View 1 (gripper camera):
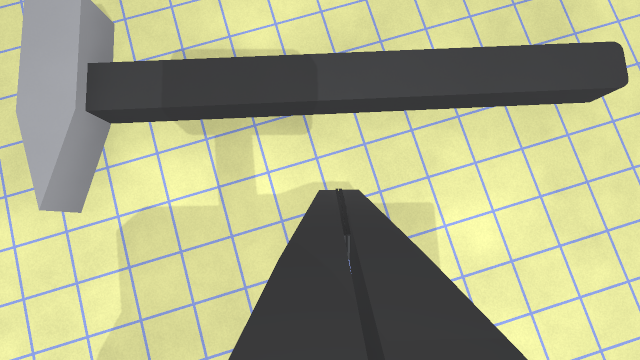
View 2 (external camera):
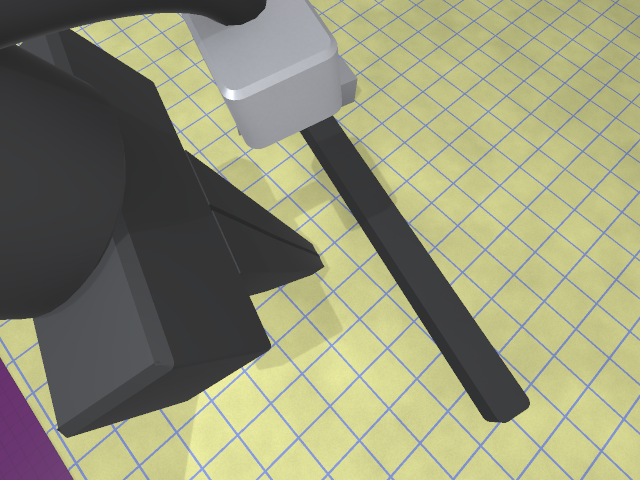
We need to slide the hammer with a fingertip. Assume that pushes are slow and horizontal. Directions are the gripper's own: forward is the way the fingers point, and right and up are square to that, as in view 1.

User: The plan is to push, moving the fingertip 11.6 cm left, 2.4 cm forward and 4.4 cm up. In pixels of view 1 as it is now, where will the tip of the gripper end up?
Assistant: (90, 95)

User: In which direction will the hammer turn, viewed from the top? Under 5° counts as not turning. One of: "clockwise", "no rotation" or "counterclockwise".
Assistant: no rotation

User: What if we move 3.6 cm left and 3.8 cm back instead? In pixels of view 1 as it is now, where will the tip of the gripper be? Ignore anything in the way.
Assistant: (243, 244)

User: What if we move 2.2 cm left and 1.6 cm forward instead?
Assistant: (291, 185)
